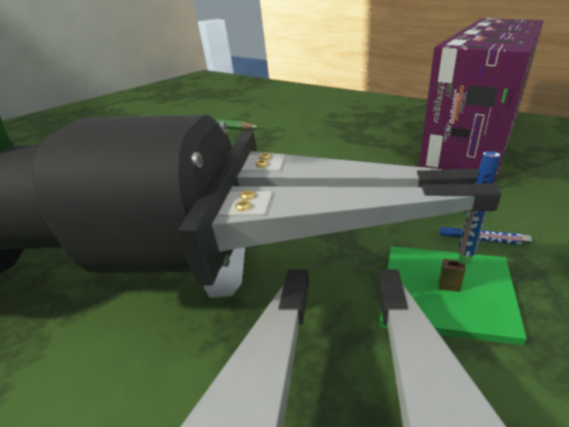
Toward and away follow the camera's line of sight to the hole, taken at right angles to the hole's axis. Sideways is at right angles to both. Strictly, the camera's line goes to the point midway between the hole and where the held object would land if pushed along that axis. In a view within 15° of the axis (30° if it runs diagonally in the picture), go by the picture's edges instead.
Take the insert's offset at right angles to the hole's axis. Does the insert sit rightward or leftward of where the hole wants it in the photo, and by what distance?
Rightward, 4.1 mm
